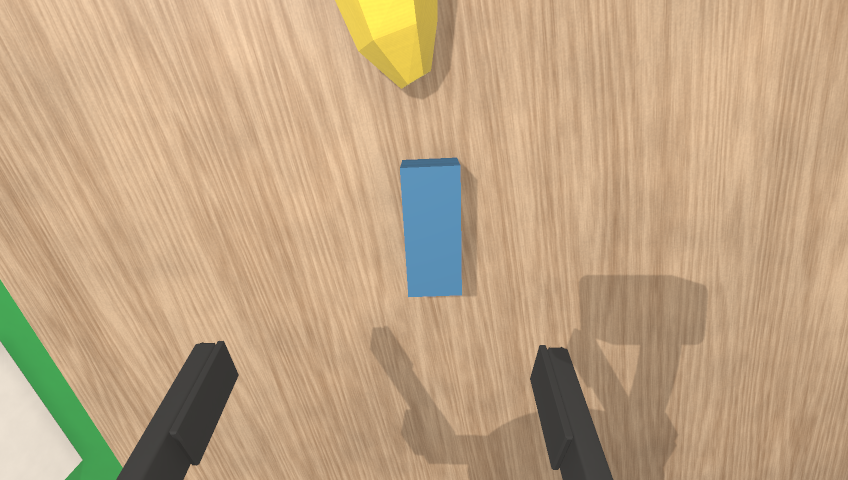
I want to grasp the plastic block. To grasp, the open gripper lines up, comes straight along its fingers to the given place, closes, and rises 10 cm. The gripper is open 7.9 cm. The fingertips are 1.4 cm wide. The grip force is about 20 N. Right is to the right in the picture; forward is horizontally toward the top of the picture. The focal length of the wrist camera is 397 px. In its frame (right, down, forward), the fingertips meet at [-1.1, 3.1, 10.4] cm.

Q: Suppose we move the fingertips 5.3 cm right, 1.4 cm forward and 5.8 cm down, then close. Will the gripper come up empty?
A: Yes

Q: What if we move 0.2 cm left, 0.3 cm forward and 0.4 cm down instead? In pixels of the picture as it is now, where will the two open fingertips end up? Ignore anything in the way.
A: [231, 339] and [525, 343]

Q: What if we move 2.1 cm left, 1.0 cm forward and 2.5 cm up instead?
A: [59, 396] and [465, 402]

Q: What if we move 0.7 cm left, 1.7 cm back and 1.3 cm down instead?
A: [237, 377] and [494, 380]

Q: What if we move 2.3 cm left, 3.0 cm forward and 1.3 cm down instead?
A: [147, 234] and [445, 238]

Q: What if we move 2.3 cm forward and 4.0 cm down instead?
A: [273, 223] and [509, 226]

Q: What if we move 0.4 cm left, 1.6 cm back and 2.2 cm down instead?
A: [258, 356] and [499, 359]
